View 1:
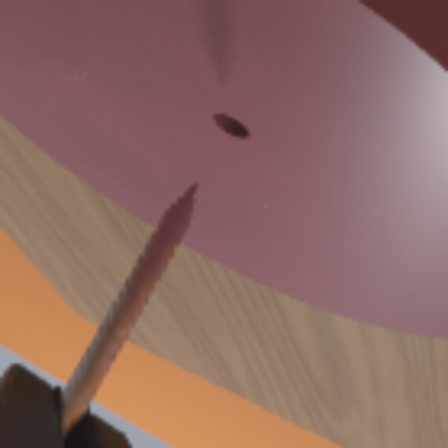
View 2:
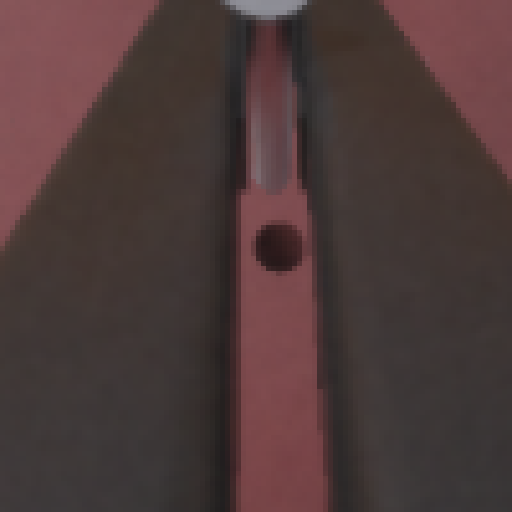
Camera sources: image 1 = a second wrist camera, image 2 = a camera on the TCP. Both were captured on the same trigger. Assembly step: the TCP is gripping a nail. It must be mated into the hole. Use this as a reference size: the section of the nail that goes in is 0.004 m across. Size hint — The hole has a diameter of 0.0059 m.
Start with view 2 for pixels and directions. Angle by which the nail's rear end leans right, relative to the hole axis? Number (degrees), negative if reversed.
0

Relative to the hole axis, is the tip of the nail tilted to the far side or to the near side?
Far side

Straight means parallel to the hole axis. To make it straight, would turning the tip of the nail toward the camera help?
Yes

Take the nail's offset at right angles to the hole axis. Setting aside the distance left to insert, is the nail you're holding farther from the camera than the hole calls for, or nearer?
Farther

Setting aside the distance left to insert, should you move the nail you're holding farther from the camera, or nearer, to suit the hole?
Nearer

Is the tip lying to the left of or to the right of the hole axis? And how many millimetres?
Left, 0.4 mm

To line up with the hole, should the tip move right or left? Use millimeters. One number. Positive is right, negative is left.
0.4
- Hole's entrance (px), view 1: (231, 126)
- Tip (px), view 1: (196, 184)
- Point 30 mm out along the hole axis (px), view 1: (123, 310)
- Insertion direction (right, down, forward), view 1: [0.53, -0.82, 0.21]
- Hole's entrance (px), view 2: (279, 247)
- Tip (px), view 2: (273, 193)
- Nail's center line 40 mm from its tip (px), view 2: (268, 30)
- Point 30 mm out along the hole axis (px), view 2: (274, 115)
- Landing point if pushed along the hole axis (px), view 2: (274, 230)
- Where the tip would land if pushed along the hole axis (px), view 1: (227, 129)

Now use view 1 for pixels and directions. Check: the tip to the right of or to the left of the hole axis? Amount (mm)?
Left, 0.2 mm
